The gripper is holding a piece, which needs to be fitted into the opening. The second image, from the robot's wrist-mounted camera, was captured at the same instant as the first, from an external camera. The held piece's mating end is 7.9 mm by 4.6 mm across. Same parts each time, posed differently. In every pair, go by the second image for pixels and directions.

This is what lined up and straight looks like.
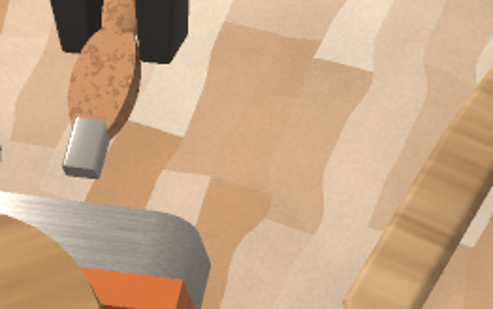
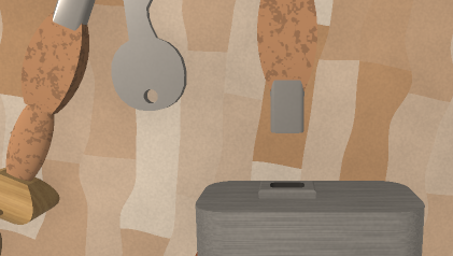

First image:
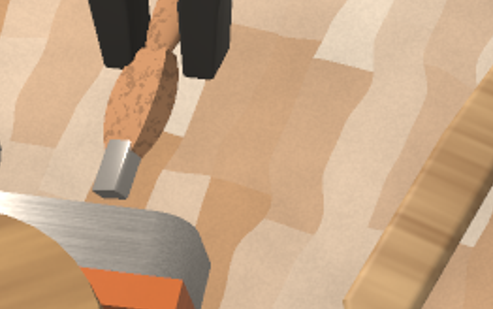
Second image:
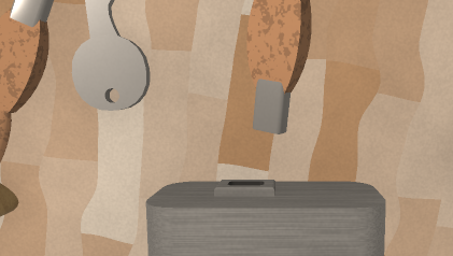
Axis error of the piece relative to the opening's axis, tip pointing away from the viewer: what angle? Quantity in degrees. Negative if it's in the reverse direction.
6.9

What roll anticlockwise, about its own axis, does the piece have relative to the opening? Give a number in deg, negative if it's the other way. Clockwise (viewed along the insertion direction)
-26.2

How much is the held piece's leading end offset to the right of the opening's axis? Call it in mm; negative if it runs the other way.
5.7

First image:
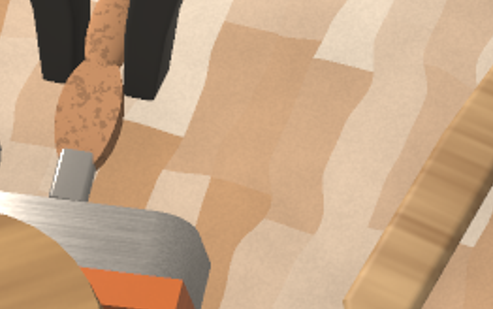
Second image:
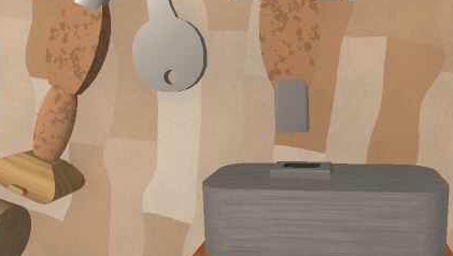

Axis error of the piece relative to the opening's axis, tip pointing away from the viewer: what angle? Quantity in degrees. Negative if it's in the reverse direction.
-1.3

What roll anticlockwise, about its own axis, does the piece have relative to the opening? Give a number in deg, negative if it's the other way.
7.0

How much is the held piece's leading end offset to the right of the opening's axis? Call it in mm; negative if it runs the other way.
-2.1
